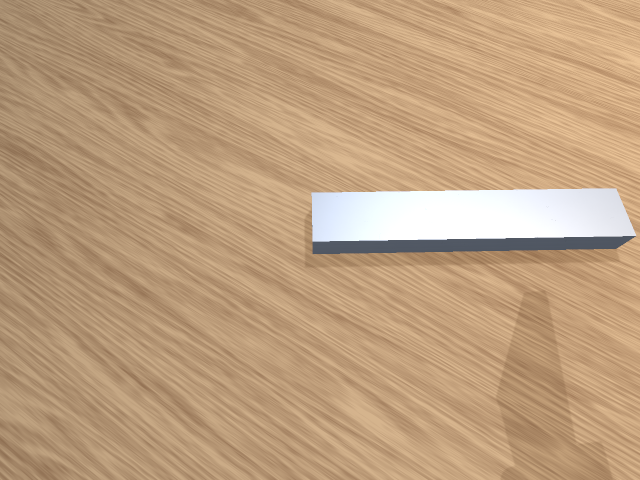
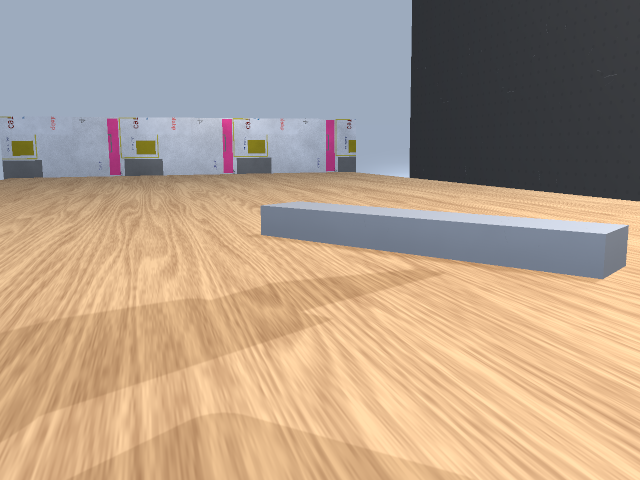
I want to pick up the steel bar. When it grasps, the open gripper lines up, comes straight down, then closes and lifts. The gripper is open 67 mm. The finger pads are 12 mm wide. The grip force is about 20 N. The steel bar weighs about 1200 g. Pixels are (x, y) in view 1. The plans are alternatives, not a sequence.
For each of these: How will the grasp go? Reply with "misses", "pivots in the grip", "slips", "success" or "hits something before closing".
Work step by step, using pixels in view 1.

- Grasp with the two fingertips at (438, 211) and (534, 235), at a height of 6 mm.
Way in: a finger hits the steel bar at (546, 219).
Answer: hits something before closing

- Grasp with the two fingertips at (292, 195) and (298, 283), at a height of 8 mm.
Way in: clear.
Between the pads: nothing. They close 5 mm to the side of it.
Answer: misses

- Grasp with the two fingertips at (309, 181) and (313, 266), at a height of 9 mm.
Way in: clear.
The fingers overlap it by 11 mm from their tips.
Width at the pads: 37 mm
Once gripped, the pads press on it head-on.
Weight: about 1200 g
Center of mass: (465, 221), 105 mm horizontally from the middle of where it's gripped
That's more twist than the pads can resist.
Answer: pivots in the grip

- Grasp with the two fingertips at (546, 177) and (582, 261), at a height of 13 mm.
Way in: clear.
The fingers overlap it by 6 mm from their tips.
Width at the pads: 37 mm
Once gripped, the pads press on it about 5° from head-on.
Weight: about 1200 g
Center of mass: (465, 221), 67 mm horizontally from the middle of where it's gripped
That's more twist than the pads can resist.
Answer: pivots in the grip

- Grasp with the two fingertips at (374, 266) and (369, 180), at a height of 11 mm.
Way in: clear.
The fingers overlap it by 8 mm from their tips.
Width at the pads: 37 mm
Once gripped, the pads press on it head-on.
Weight: about 1200 g
Center of mass: (465, 221), 65 mm horizontally from the middle of where it's gripped
That's more twist than the pads can resist.
Answer: pivots in the grip
